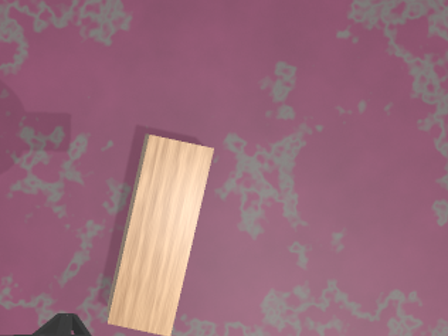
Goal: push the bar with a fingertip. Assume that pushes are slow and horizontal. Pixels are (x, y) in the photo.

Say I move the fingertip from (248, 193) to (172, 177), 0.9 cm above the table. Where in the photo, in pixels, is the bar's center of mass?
(157, 232)

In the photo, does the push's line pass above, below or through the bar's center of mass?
Above it

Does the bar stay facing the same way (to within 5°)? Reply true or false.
false
